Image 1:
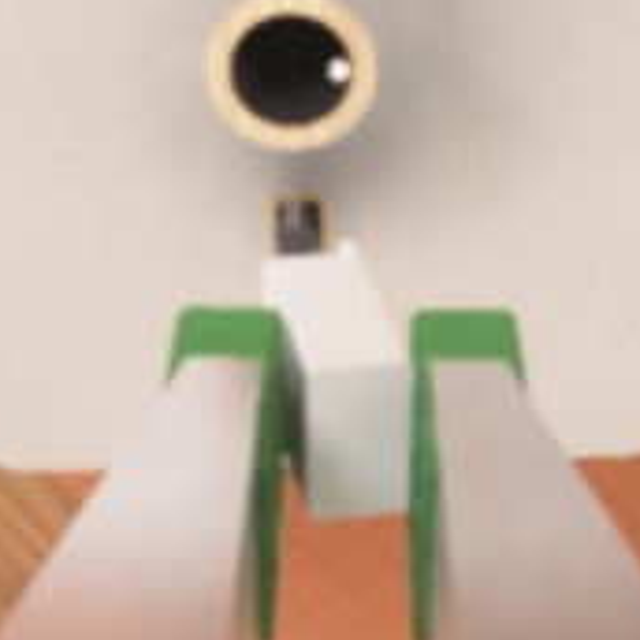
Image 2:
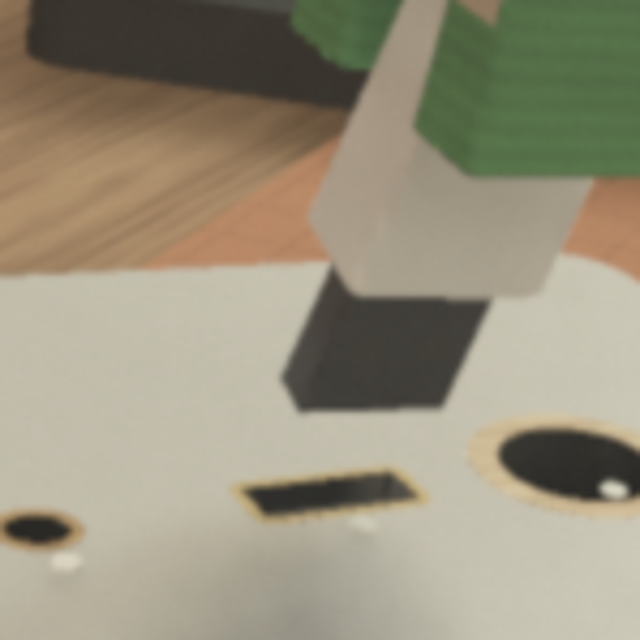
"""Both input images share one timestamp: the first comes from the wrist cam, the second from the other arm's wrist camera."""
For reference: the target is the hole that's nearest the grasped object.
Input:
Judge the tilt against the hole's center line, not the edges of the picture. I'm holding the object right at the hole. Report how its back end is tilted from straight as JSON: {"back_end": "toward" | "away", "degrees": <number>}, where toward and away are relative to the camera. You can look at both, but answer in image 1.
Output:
{"back_end": "toward", "degrees": 4}
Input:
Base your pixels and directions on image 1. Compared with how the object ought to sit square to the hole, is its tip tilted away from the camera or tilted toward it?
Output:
Away from the camera
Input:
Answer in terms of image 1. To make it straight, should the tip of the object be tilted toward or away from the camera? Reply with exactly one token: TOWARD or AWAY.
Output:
TOWARD
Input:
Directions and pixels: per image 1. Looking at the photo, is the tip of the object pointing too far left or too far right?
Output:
It's pointing too far left.
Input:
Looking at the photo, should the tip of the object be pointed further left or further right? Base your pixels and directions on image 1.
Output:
It should be pointed further right.
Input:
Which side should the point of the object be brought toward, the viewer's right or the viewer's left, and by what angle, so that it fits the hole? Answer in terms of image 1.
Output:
The viewer's right, 11°
